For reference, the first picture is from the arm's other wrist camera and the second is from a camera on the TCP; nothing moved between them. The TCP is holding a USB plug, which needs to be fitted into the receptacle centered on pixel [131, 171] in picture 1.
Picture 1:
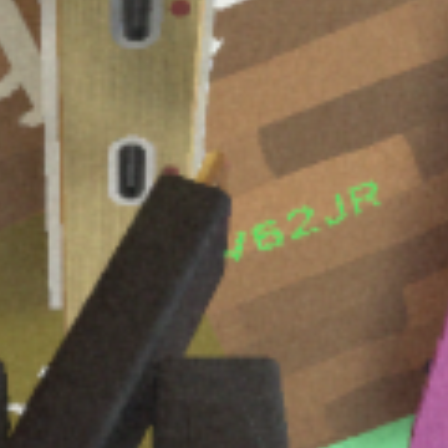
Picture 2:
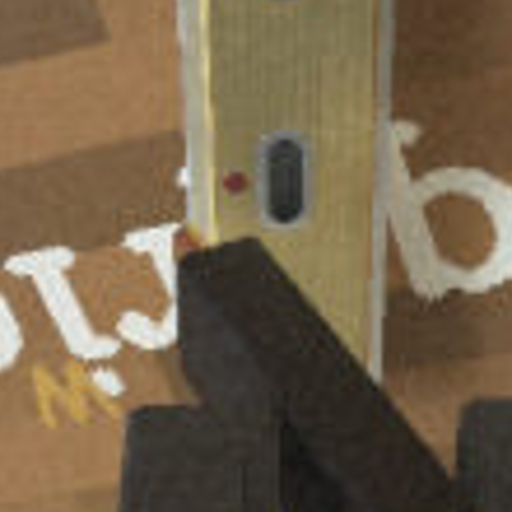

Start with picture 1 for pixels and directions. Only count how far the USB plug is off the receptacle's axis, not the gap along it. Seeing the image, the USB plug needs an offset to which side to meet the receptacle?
The left
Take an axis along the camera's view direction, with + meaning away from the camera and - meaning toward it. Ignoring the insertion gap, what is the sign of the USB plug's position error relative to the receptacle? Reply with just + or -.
-
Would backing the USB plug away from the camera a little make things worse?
No
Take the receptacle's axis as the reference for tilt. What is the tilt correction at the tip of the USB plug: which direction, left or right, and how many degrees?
Left, 24°
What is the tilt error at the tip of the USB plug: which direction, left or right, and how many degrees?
Right, 24°
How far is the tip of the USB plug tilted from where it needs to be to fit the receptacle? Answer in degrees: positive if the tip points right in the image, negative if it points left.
+24°
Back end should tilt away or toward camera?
away
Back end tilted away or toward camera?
toward
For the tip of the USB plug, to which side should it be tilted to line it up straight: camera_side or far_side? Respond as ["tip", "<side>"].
["tip", "camera_side"]
